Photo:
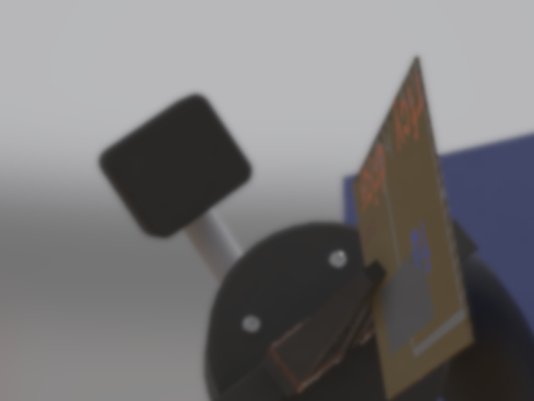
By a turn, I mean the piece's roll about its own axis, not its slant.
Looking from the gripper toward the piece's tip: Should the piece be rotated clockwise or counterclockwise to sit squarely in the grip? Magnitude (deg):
Clockwise, 29°
